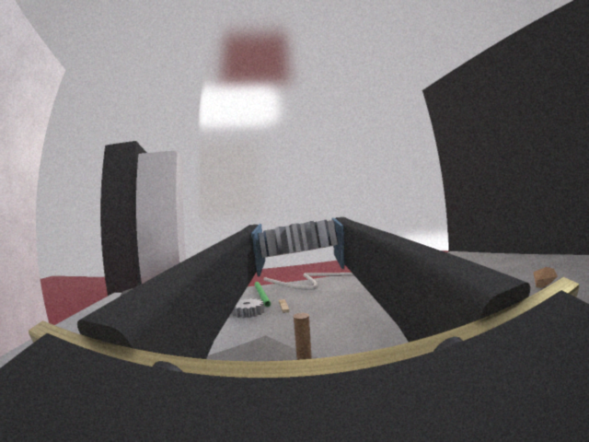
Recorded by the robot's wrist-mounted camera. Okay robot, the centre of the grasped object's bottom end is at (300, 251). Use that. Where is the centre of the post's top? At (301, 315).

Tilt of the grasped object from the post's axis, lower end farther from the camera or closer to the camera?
closer
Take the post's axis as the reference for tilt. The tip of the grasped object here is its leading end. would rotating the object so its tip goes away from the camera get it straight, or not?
yes
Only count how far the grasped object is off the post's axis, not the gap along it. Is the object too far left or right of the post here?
right
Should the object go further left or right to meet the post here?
left
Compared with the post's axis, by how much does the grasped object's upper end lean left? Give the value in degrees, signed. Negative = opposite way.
6
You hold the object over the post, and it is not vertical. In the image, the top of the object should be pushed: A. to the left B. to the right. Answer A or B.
B
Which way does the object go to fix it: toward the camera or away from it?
Away from the camera, 7 mm.
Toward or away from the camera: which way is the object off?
Toward the camera
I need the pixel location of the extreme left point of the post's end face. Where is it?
(293, 316)
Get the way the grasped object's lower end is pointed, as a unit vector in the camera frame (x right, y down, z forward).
[0.17, 0.98, -0.14]
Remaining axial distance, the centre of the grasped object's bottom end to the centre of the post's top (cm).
3.8 cm
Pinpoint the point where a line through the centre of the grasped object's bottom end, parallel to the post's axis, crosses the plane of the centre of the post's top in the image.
(305, 319)
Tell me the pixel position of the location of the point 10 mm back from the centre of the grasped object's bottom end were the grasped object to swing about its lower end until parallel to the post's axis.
(299, 232)
